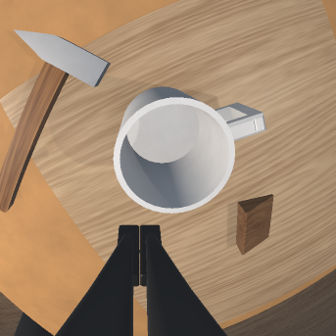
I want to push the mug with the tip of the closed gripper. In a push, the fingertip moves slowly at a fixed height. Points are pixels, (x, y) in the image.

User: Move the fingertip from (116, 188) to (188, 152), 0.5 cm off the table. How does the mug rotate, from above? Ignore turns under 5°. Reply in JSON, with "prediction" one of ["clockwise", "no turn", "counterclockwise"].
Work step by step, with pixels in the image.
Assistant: In the image, it goes mostly right.
The center of mass is at (175, 135). Projected to the push's height, it's at (170, 126).
The push's line passes below the center of mass.
Pushing right, below the center of mass, turns it counterclockwise.
Answer: {"prediction": "counterclockwise"}
